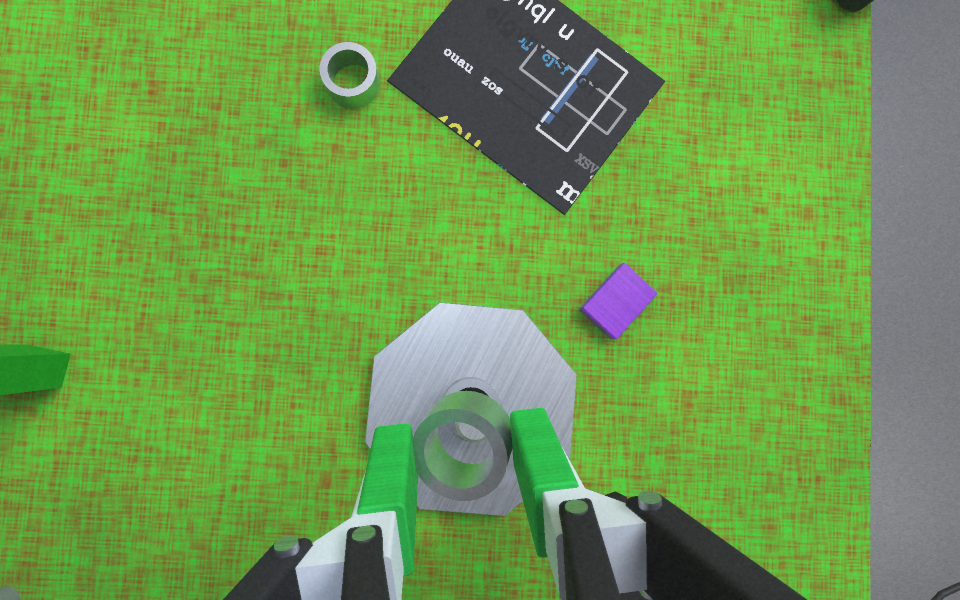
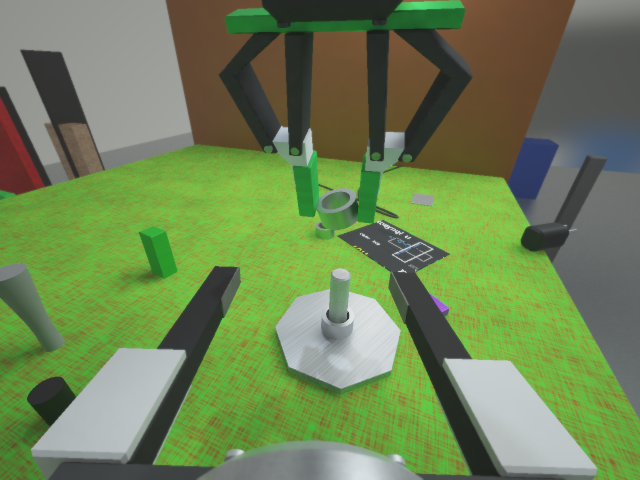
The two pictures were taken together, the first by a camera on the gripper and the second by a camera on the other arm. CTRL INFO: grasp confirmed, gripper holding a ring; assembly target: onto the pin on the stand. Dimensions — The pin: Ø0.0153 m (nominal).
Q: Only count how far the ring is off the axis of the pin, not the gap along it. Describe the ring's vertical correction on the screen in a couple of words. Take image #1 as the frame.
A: Move it down

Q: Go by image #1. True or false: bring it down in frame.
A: True

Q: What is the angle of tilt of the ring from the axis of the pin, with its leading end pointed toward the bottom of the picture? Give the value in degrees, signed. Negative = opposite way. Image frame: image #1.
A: -15

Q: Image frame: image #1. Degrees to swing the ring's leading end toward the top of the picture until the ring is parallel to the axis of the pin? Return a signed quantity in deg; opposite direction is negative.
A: -15

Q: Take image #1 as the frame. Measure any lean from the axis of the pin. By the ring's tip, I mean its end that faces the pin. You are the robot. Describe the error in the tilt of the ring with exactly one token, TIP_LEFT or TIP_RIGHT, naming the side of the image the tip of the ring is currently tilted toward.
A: TIP_RIGHT

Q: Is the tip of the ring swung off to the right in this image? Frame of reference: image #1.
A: Yes.

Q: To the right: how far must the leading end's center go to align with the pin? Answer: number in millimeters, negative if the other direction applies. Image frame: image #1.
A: 3.6

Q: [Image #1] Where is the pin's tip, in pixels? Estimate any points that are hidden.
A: (475, 422)

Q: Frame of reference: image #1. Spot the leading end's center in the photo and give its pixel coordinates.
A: (469, 433)

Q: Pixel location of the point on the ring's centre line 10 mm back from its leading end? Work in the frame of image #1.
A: (462, 448)

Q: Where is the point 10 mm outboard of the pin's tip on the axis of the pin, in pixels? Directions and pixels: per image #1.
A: (476, 427)

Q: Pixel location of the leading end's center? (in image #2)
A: (340, 217)

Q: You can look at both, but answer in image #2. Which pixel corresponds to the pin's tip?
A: (340, 273)

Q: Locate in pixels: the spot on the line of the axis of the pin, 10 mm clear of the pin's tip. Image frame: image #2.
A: (341, 262)

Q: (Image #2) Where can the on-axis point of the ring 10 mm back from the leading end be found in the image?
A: (337, 205)

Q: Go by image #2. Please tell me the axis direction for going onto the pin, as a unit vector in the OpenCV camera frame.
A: [-0.01, 0.86, 0.51]

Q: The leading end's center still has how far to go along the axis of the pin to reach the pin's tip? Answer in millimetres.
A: 44.8 mm

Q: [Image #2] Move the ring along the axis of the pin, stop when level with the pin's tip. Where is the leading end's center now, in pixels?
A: (337, 270)

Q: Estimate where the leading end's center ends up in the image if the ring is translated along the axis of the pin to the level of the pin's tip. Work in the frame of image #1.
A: (465, 413)
